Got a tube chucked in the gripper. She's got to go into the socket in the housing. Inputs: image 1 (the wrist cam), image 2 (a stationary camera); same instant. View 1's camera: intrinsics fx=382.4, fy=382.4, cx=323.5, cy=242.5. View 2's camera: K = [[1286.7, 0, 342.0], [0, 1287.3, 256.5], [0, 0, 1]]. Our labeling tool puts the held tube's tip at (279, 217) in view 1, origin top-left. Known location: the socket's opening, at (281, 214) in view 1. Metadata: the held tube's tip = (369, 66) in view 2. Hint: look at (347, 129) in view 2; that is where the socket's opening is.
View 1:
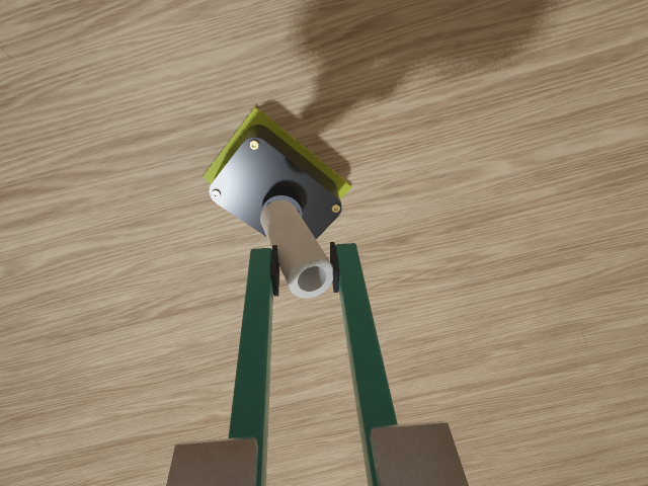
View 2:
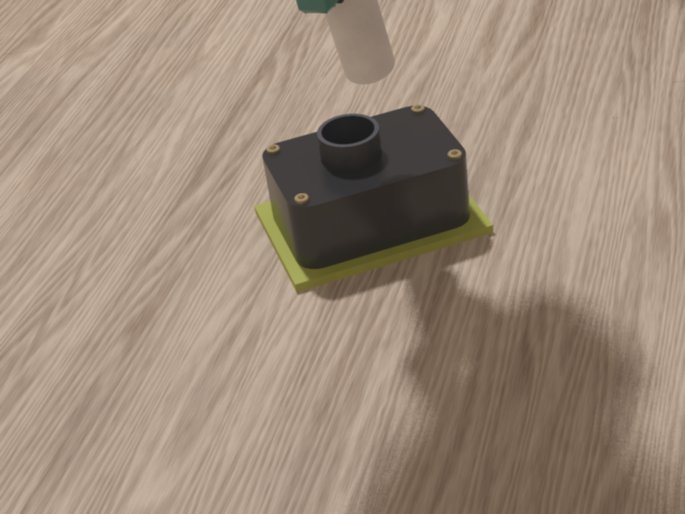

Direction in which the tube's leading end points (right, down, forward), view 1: [-0.33, -0.49, 0.81]
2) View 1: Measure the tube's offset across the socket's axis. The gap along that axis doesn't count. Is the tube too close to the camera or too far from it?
Too close
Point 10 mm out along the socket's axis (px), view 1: (281, 222)
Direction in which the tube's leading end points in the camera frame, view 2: [0.24, 0.62, 0.75]
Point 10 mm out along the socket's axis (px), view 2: (344, 107)
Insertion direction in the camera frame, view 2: [0.11, 0.79, 0.60]
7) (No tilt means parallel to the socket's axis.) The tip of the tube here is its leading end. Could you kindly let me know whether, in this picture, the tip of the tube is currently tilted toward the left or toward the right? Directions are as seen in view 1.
The tip is tilted toward the left.
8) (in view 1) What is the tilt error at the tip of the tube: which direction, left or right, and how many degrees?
Left, 15°
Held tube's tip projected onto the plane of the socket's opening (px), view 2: (377, 136)
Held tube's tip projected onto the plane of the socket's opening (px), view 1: (280, 193)
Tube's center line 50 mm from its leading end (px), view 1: (308, 271)
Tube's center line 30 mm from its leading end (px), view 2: (350, 4)
